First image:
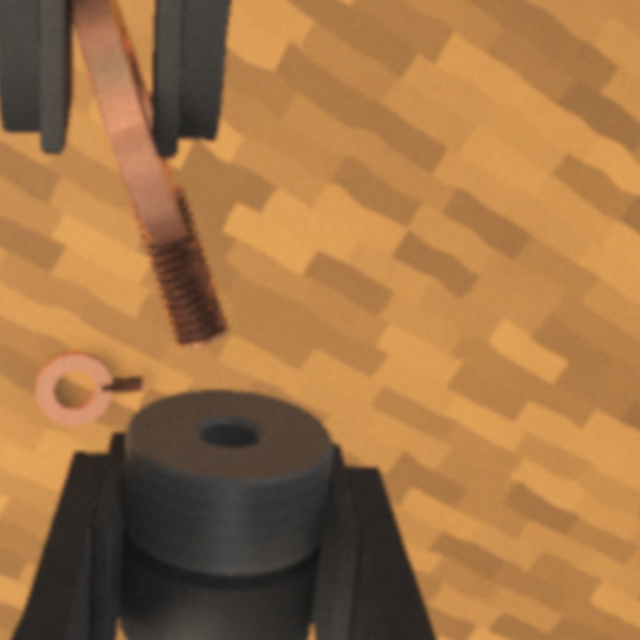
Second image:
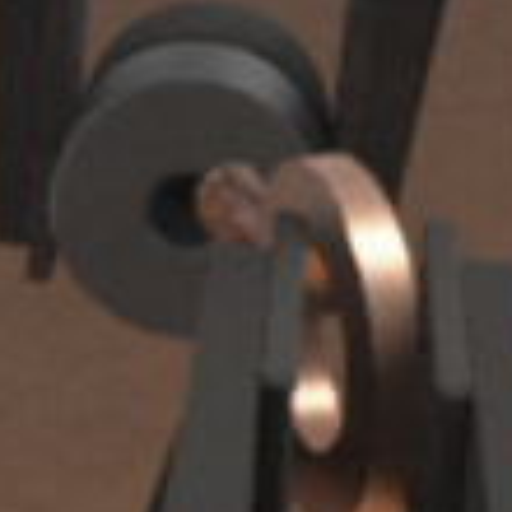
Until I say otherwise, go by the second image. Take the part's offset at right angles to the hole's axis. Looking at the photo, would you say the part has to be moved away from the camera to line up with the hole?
Yes

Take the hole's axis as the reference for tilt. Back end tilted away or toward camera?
away

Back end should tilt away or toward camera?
toward

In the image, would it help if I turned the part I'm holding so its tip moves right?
Yes

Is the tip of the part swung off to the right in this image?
No.

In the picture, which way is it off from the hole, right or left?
right

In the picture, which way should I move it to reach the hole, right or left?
left

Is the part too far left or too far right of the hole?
right
